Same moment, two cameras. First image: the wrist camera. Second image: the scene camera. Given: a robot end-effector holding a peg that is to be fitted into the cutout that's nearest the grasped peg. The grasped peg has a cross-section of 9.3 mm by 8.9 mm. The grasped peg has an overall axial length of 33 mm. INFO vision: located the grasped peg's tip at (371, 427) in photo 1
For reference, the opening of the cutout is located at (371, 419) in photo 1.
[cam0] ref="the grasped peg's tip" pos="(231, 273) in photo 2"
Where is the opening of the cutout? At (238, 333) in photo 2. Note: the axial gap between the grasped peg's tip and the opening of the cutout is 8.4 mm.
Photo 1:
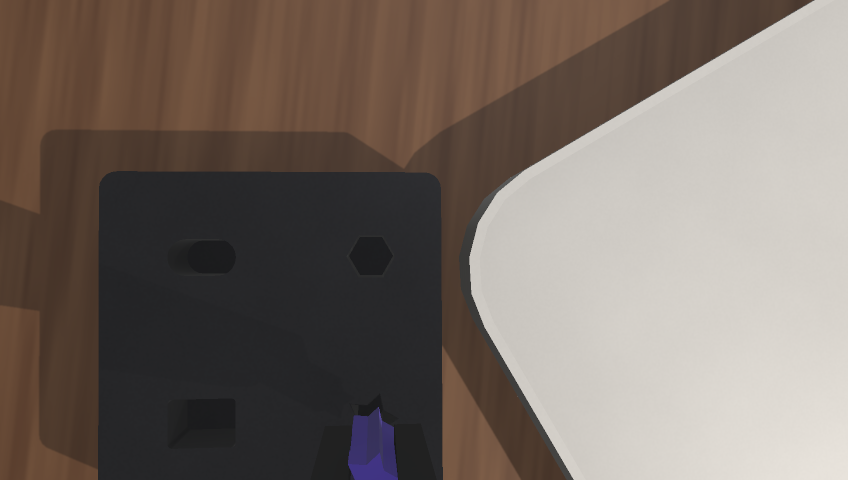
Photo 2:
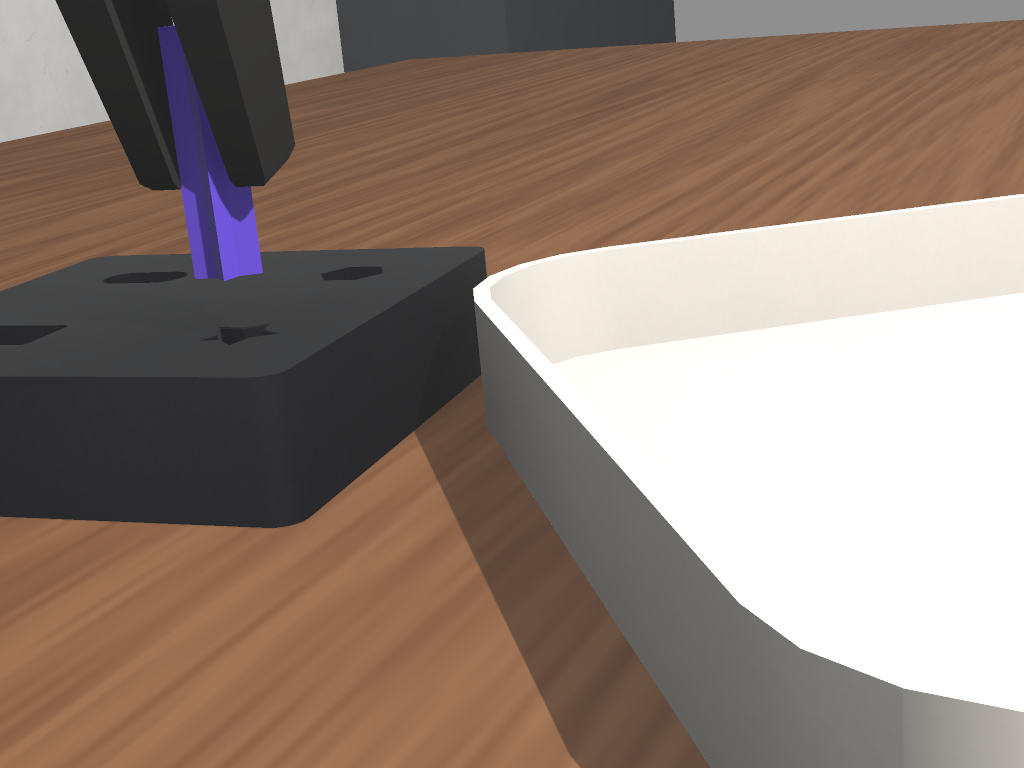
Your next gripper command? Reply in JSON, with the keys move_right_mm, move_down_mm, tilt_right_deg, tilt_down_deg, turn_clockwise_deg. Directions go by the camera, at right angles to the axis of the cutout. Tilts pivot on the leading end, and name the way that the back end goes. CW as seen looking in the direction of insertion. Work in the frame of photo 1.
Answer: {"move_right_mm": -0.1, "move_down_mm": 0.2, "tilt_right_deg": 0, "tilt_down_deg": 0, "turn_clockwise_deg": 0}
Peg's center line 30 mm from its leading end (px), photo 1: (371, 473)
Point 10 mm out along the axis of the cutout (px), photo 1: (371, 430)
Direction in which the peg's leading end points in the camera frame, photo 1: [-0.07, 0.02, 1.00]
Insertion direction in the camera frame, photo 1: [-0.08, 0.02, 1.00]
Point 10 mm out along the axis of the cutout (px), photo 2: (228, 262)
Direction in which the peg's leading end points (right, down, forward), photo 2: [0.09, 0.96, 0.27]
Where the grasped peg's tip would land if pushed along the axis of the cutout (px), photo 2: (239, 333)
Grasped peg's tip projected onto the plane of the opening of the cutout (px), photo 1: (371, 418)
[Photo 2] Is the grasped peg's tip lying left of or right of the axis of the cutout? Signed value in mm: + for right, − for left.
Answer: 0.2
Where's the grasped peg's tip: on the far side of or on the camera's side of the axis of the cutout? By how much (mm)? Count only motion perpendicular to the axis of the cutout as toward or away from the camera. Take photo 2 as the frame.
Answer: Far side, 0.1 mm
